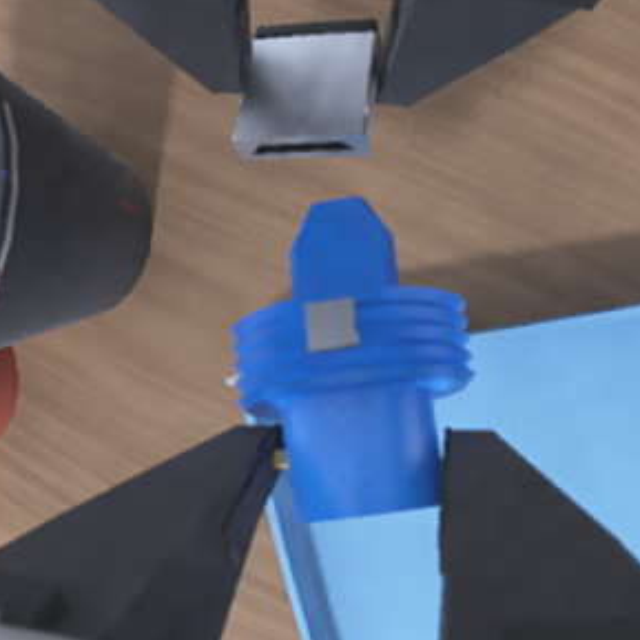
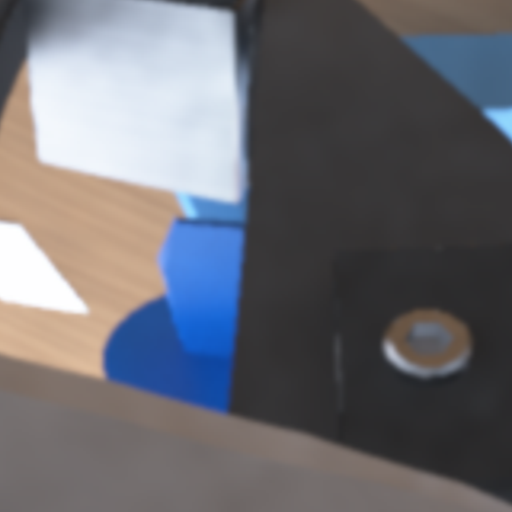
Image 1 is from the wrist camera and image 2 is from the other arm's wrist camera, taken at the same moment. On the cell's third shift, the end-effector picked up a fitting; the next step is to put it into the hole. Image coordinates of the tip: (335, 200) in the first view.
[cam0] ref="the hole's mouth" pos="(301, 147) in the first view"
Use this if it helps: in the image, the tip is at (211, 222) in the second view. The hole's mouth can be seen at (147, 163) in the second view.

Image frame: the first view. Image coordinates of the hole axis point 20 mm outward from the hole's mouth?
(290, 243)
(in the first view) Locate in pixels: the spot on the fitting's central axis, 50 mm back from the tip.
(365, 470)
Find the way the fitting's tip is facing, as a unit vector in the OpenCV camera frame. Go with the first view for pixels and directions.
[-0.16, -0.95, 0.26]
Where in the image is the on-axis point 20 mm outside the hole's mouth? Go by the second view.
(155, 281)
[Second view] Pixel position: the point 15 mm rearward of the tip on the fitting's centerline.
(230, 307)
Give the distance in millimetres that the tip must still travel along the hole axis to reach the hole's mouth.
10.2 mm
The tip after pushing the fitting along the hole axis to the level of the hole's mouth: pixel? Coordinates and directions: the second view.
(209, 160)
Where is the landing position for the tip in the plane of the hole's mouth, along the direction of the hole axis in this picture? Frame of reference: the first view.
(340, 154)
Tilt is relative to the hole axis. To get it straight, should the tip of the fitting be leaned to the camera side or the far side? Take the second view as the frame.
Lean it 4° to the camera side.
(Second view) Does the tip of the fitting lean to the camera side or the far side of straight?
It leans to the far side, by 4°.
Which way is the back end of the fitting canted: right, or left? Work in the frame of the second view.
It's canted right.
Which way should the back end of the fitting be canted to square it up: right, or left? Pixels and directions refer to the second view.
It should be canted left.
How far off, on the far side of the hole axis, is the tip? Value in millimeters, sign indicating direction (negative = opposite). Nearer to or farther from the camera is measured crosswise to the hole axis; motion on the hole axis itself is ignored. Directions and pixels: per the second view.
0.3
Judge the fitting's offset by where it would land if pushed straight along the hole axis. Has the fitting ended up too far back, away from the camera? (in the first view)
Yes
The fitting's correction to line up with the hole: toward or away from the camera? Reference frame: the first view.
Toward
